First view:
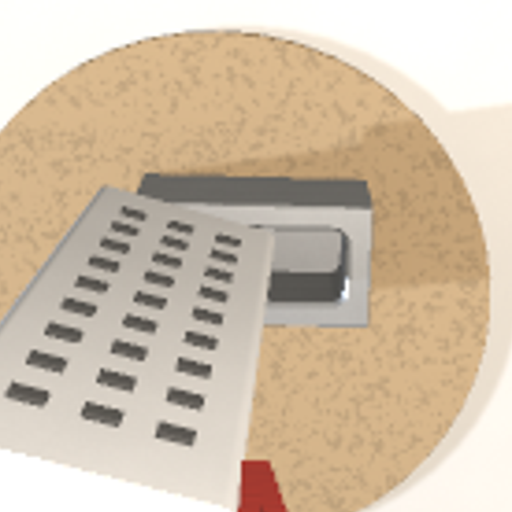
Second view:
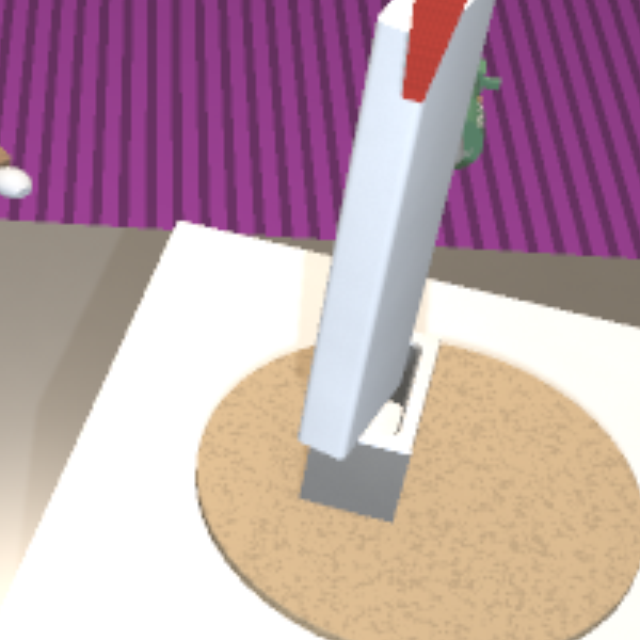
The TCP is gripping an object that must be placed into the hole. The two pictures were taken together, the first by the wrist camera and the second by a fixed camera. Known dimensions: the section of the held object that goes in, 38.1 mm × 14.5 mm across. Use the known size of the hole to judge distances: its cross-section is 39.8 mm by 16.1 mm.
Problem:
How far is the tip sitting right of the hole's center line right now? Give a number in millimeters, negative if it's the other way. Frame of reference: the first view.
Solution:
-15.8

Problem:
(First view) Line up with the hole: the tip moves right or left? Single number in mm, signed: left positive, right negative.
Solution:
-15.8
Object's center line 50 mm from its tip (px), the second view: (381, 268)

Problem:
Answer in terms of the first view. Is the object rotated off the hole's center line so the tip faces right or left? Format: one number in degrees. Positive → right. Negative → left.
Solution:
+2

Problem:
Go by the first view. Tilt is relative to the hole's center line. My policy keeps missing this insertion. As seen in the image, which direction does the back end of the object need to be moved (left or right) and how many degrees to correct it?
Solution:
Right, 2 degrees
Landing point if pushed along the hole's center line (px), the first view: (180, 239)

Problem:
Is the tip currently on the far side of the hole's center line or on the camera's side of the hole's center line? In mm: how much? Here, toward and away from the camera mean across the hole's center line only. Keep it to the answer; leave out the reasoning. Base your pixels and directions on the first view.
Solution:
Camera's side, 3.1 mm

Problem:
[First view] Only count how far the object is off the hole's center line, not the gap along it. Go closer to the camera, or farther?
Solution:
Farther.

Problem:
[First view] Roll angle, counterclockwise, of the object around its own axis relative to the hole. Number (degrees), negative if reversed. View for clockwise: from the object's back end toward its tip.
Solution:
-15
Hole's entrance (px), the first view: (252, 266)
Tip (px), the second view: (350, 408)
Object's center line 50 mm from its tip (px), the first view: (150, 314)
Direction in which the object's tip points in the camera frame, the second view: [-0.03, 0.65, 0.76]
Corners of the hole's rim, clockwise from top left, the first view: (158, 227), (346, 232), (344, 304), (158, 299)
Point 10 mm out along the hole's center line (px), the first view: (251, 280)
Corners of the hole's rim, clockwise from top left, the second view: (365, 331), (420, 344), (395, 435), (337, 421)
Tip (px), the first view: (180, 240)

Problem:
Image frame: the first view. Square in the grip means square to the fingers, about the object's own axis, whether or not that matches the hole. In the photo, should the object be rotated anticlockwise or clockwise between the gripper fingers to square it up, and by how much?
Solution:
It should be rotated 15° anticlockwise between the fingers.

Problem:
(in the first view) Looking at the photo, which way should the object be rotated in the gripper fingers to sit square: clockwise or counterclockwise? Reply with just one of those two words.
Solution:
counterclockwise
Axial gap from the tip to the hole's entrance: 1.2 mm
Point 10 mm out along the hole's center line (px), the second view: (386, 355)
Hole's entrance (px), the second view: (379, 382)

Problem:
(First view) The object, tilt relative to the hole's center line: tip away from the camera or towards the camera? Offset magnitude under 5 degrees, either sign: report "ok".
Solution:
ok

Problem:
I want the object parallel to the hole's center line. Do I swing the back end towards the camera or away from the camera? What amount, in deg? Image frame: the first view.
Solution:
0 degrees
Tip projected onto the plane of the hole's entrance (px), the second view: (349, 412)

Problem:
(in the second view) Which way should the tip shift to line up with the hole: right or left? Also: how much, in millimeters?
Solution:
Right, 6.2 mm

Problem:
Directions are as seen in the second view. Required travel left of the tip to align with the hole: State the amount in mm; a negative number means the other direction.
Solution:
-6.2
